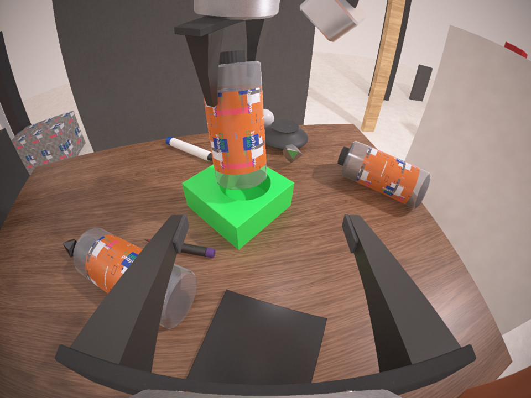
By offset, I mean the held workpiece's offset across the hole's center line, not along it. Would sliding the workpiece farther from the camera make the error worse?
No

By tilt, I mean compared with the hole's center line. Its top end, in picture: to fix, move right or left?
right

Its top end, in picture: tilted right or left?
left

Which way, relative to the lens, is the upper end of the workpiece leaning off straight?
Away from the lens

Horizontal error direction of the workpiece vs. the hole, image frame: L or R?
L

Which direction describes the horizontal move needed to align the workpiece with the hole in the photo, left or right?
Right
